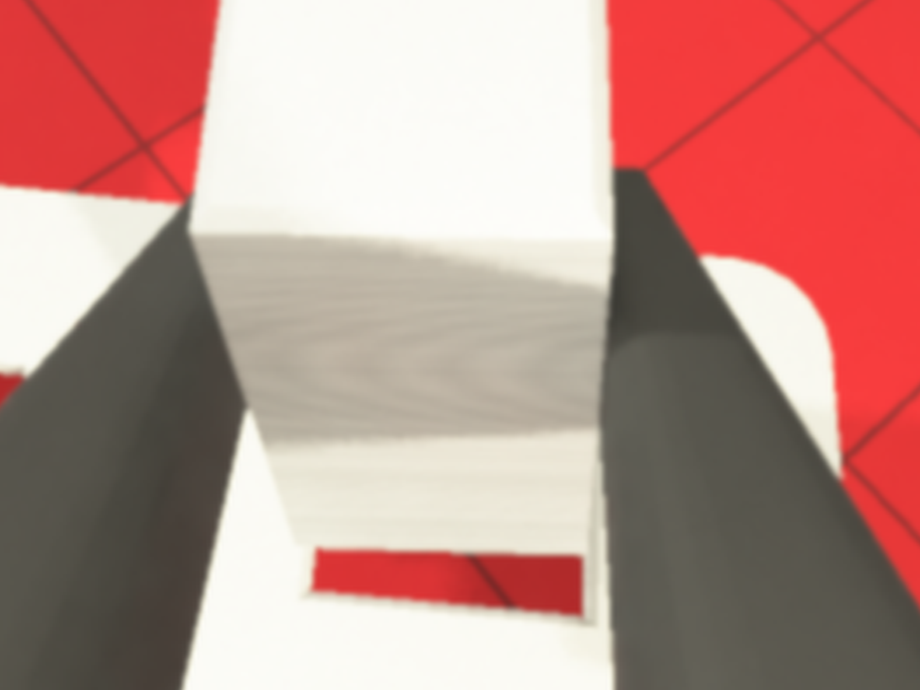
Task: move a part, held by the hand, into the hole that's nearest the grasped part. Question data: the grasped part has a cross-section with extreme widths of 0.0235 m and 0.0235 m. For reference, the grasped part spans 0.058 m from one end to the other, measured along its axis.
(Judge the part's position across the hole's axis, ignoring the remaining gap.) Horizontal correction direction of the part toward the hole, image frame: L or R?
R
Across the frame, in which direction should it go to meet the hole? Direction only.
right
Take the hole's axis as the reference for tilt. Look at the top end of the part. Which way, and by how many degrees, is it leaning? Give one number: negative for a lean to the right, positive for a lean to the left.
+7°
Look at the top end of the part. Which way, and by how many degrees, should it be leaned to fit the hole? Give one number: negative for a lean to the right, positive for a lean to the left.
-7°
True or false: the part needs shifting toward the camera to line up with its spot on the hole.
False
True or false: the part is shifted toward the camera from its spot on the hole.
True
